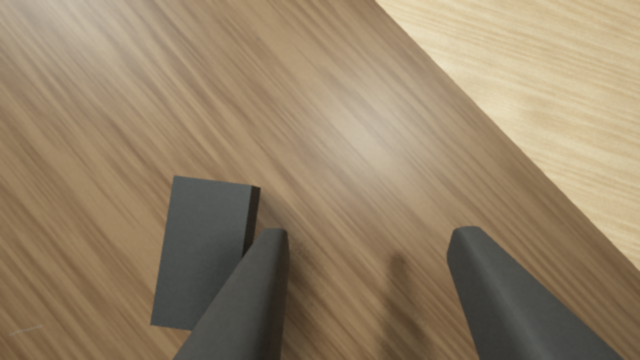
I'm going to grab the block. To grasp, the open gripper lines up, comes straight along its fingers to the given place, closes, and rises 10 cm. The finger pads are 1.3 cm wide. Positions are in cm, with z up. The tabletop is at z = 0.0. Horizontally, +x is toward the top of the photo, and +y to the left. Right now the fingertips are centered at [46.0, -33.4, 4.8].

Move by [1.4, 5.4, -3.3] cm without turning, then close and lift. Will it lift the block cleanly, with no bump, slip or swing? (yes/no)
yes

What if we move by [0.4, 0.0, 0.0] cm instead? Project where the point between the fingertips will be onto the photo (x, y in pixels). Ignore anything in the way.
[368, 226]

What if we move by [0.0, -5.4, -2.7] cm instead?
[526, 234]

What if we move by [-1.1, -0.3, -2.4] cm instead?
[369, 269]

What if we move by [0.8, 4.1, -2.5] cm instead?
[234, 210]

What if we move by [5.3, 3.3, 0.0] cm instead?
[242, 39]

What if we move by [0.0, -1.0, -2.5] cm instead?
[389, 236]
